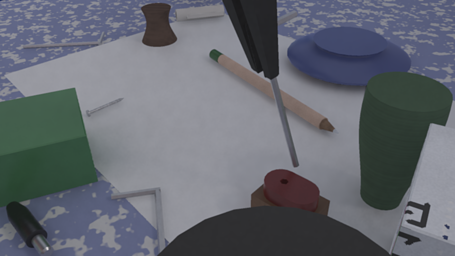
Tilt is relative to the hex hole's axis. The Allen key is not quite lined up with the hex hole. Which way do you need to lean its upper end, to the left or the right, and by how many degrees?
To the right, 18°

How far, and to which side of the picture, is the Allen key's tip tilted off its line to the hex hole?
18° to the right

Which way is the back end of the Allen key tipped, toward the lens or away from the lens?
Away from the lens

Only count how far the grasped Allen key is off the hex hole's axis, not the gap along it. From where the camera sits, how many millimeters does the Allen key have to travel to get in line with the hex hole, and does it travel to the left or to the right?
5 mm, to the left

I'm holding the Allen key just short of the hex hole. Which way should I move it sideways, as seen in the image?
Left.

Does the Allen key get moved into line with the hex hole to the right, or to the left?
left

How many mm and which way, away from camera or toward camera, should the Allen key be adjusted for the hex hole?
11 mm toward the camera.

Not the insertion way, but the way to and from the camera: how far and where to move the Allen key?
11 mm closer to the camera

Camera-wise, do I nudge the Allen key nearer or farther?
nearer
